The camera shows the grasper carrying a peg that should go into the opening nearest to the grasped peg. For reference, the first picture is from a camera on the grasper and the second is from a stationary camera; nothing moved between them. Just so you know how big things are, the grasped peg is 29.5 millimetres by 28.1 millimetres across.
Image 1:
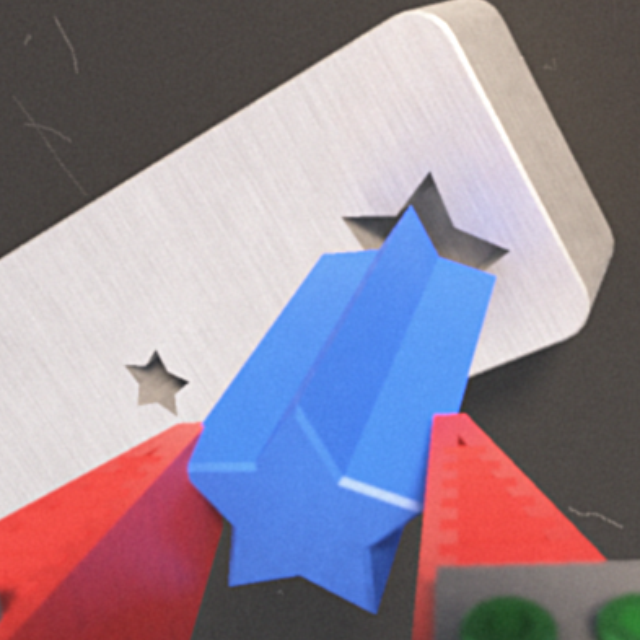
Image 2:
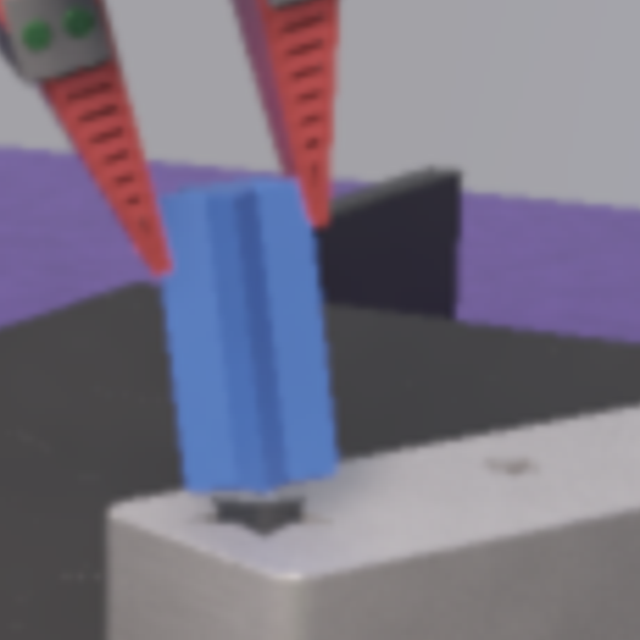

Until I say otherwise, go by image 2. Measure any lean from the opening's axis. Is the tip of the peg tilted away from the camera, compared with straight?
No
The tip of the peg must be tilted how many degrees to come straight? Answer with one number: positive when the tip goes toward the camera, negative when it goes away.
-4°
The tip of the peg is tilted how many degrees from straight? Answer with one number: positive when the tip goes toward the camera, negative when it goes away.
+4°
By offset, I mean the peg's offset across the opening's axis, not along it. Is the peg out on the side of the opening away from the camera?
Yes
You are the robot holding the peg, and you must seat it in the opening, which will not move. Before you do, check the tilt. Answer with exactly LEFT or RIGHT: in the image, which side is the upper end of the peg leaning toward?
LEFT
